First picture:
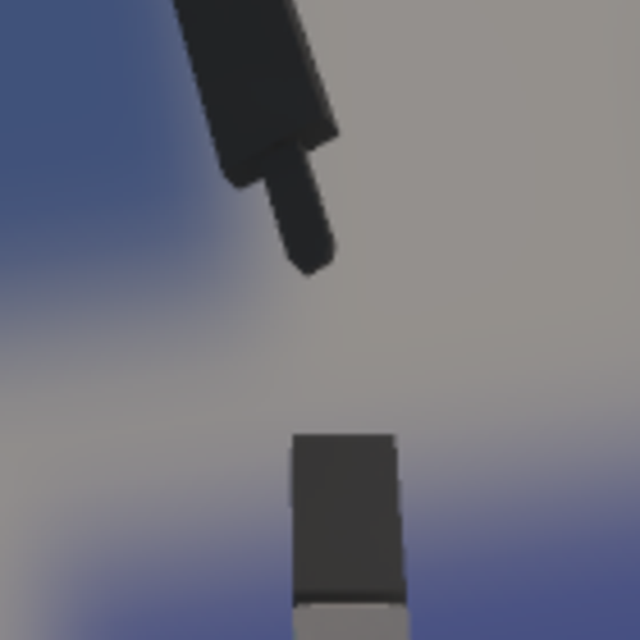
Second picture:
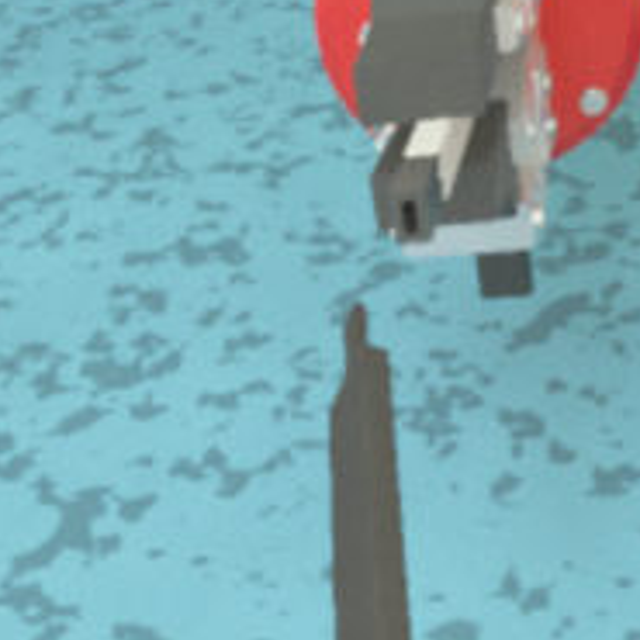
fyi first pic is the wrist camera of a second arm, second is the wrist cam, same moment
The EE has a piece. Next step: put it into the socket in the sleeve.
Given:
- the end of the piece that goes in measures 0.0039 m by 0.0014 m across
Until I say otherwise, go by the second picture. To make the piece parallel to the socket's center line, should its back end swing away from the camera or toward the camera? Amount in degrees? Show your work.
Tip at [354, 309]
30 mm back along its center line: [364, 500]
If it were straight, that would be at [296, 448]
The difference has a component of 30.4 px away from the camera
At about 8.81 px/mm, that's 30.4 / 8.81 = 3.5 mm
Its back end leans asin(3.5 / 30) = 7° that way, so its tip points toward the camera
=> toward, 7°
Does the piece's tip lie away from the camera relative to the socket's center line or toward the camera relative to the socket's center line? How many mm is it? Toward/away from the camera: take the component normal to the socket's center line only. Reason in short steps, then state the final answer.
The second picture: tip at [354, 309], socket at [410, 217]
The first picture: tip at [317, 268], socket at [342, 456]
Let g be the gap along the axis, d the offset away from the second picture's camera, and s the offset to the right in the second picture
s ≈ -2.1 mm
In the second picture it looks 11.7 mm out along the axis: 0.4 g + 0.92 d + 0.01 s = 11.7
In the first picture it looks 15.0 mm out along the axis: 0.73 g - 0.3 d + 0.61 s = 15.0
Solving: g = 23.4 mm, d = 2.6 mm
=> away, 2.6 mm
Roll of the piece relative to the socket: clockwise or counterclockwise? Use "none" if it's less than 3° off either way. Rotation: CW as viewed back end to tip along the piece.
clockwise
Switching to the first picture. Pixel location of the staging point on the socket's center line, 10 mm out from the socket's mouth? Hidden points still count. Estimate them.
[338, 355]
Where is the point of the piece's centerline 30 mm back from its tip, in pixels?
[236, 14]
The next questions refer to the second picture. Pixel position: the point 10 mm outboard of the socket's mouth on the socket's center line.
[397, 249]
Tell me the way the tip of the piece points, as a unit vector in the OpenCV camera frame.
[-0.01, -0.63, 0.78]
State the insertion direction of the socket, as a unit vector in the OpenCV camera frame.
[0.20, -0.46, 0.87]
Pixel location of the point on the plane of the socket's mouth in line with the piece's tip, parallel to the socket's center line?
[387, 229]
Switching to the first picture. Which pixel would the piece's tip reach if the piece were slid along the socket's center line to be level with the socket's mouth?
[323, 487]
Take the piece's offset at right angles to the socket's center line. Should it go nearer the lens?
Yes
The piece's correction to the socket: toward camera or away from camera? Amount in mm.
Toward camera, 3.0 mm.
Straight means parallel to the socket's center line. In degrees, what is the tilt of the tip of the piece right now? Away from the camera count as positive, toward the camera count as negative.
+11°
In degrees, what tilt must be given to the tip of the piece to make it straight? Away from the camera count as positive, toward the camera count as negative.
-11°
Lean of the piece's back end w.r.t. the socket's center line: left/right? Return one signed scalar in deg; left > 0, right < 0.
13
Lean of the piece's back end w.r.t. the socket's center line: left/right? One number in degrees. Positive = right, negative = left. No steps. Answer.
-13
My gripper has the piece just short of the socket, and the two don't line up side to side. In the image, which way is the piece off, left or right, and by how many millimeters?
Left, 1.4 mm
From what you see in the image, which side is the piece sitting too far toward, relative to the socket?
The left
